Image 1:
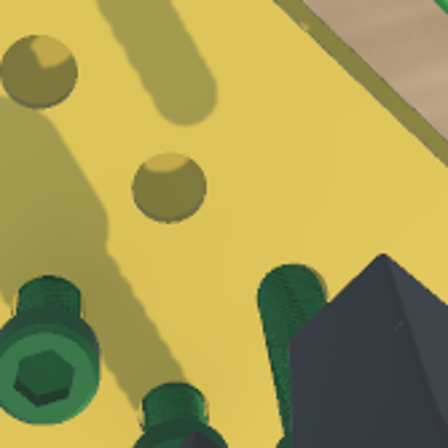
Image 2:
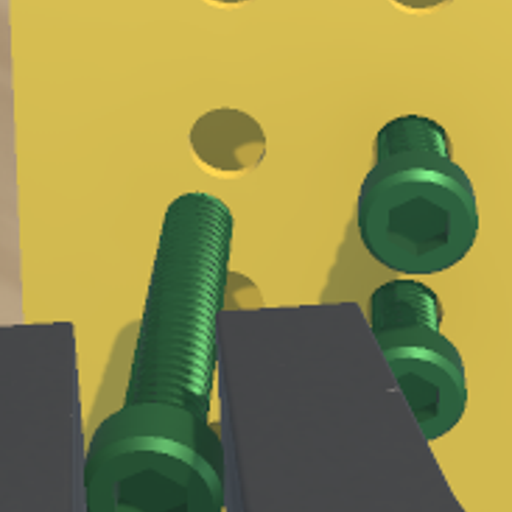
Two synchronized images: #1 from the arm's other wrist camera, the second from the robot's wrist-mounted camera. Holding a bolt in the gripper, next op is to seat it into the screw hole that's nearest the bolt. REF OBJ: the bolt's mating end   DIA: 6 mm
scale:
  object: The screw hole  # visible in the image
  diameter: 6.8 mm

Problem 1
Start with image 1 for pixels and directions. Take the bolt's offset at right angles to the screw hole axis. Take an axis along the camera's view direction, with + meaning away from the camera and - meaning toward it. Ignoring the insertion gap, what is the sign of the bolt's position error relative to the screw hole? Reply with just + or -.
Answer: -
